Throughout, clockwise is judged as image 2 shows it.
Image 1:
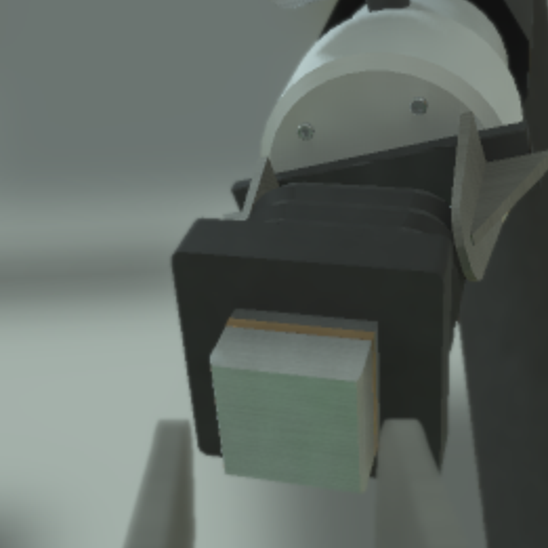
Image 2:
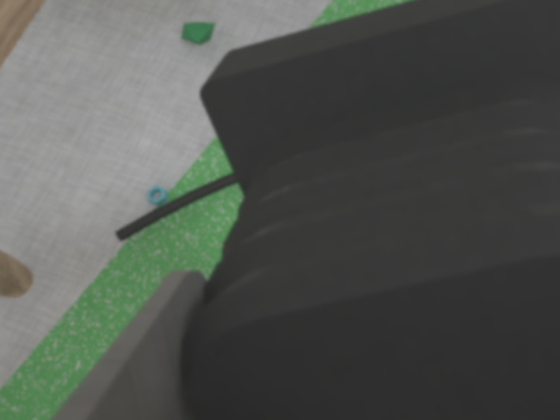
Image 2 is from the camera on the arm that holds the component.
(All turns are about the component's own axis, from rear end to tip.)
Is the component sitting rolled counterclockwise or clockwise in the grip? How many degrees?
16° counterclockwise
